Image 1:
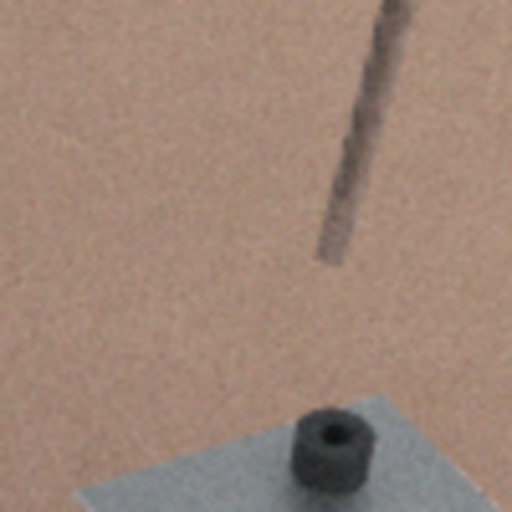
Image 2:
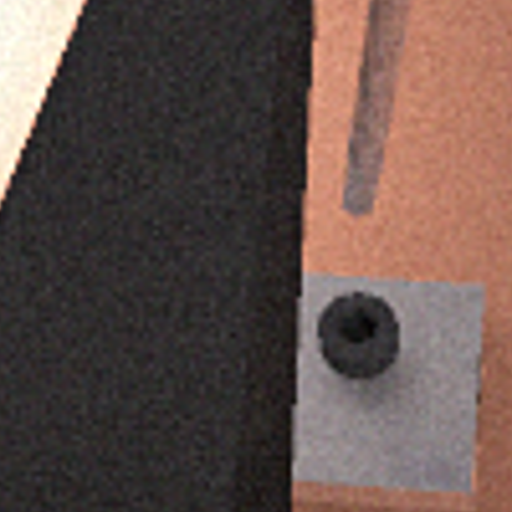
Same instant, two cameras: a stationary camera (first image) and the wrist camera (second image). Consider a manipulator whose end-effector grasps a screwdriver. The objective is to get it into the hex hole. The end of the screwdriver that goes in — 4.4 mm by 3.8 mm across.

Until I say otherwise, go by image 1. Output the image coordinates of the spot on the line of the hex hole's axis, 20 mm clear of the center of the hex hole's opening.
(358, 309)

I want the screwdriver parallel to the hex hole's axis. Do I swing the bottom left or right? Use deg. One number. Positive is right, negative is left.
4

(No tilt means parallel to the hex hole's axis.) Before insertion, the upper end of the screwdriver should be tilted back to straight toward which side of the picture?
Left

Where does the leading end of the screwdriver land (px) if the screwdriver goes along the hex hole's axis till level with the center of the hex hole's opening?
(305, 400)

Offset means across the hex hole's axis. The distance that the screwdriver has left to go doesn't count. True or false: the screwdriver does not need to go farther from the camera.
True

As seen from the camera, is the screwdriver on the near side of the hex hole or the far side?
far

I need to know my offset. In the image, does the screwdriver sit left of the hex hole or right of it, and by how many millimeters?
Left of it, 4.6 mm

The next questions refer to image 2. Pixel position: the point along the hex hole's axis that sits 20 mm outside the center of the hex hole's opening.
(351, 265)

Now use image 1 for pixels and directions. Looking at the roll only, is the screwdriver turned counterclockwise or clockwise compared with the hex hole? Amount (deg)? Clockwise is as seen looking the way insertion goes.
Unclear from this view: probably between 13 degrees clockwise and 25 degrees counterclockwise. I'd look again from closer, or from another side.

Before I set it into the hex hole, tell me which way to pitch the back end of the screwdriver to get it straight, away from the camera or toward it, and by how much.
Toward the camera by 5°

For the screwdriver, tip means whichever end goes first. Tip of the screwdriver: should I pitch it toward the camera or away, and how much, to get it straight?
Away, 5°

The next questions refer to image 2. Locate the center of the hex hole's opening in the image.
(358, 327)

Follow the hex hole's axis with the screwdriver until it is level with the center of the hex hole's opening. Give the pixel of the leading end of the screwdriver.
(364, 278)

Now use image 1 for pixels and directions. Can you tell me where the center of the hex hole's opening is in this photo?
(335, 432)

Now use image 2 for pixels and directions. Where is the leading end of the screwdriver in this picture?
(357, 203)

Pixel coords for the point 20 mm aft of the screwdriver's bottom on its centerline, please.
(370, 126)

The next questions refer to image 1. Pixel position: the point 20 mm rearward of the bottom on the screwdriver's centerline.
(366, 125)

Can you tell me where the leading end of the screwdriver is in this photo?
(330, 258)
